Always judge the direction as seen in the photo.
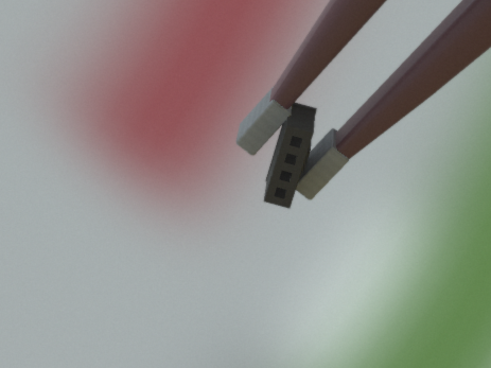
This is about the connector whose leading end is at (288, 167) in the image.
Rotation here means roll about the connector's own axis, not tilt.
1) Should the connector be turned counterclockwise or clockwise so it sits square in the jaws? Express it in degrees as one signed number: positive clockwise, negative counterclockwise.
24
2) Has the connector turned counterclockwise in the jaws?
yes
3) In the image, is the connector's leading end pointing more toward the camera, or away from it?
toward
